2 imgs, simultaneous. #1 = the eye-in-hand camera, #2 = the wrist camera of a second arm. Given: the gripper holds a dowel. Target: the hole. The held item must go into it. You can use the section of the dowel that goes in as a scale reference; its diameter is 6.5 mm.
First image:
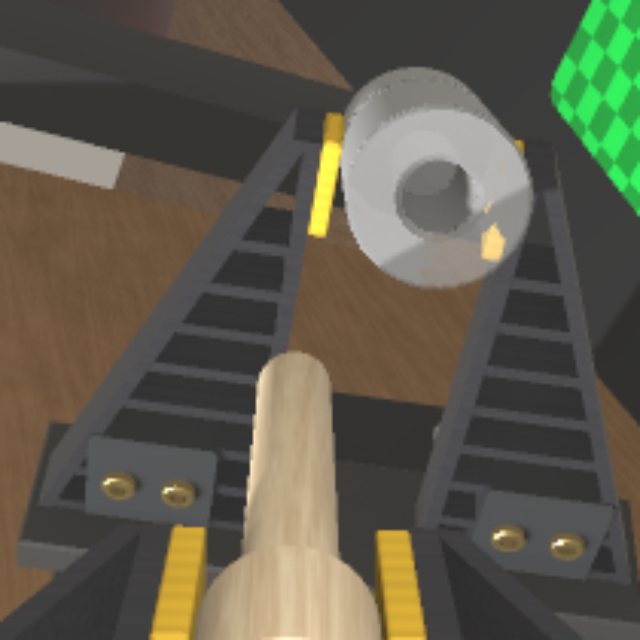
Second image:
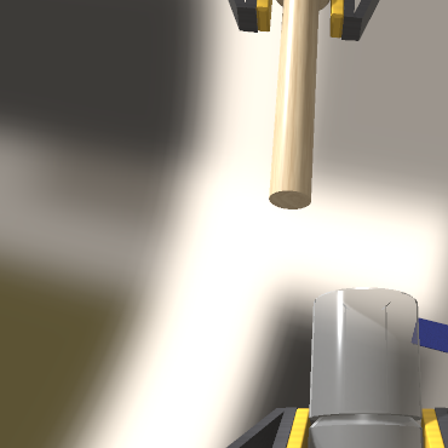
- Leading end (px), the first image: [294, 386]
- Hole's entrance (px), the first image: [439, 198]
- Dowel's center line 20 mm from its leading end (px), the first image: [292, 477]
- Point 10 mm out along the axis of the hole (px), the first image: [450, 222]
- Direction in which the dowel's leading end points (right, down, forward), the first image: [0.00, -0.13, 0.99]
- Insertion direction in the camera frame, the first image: [0.00, -0.13, 0.99]
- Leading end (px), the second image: [290, 200]
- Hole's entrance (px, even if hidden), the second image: [365, 302]
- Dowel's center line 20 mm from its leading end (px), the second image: [296, 93]
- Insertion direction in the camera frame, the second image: [0.00, 0.92, -0.39]
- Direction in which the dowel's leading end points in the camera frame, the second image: [0.00, 0.92, -0.38]
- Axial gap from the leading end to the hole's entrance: 11.5 mm
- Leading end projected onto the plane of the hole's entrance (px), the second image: [286, 270]
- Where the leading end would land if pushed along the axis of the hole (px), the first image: [295, 346]
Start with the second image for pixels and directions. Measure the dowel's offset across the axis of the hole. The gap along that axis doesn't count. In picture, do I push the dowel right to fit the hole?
Yes
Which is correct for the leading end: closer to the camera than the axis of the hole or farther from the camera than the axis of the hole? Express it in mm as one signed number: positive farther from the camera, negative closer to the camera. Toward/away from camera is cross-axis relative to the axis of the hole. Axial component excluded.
-15.6
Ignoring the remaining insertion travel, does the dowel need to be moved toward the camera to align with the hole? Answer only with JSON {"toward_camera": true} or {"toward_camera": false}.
{"toward_camera": false}
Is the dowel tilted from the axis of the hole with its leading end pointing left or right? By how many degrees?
0°
